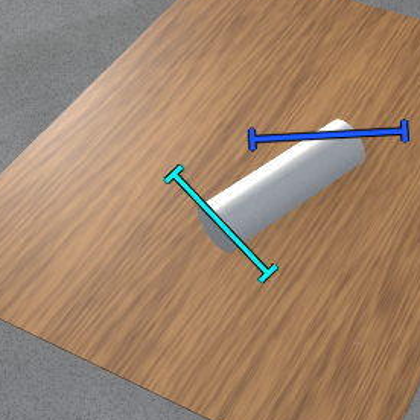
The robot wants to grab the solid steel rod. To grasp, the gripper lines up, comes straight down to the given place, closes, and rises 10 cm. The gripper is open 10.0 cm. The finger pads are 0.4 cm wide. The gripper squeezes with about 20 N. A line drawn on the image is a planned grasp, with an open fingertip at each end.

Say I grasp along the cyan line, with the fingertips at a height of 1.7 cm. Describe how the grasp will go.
It swings in the fingers, since they grip too far from its center of mass.
